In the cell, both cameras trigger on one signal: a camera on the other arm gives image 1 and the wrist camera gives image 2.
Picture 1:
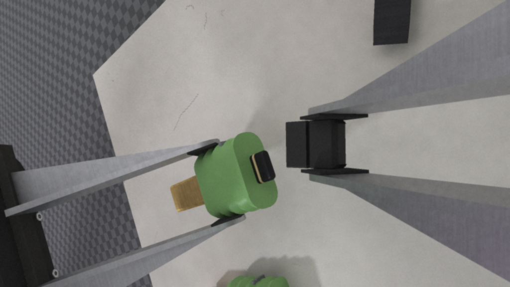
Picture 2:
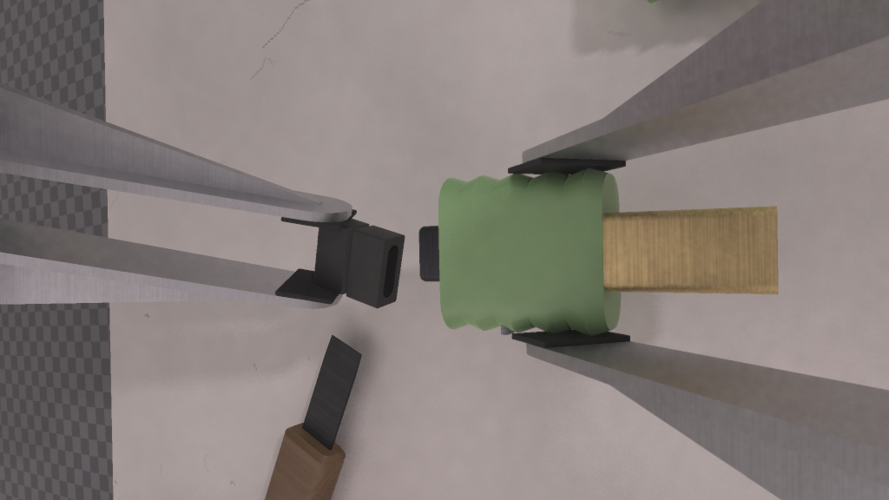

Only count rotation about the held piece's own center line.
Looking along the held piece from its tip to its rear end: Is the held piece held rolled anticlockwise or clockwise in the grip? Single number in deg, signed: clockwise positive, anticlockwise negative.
1
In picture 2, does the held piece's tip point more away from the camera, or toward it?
Away
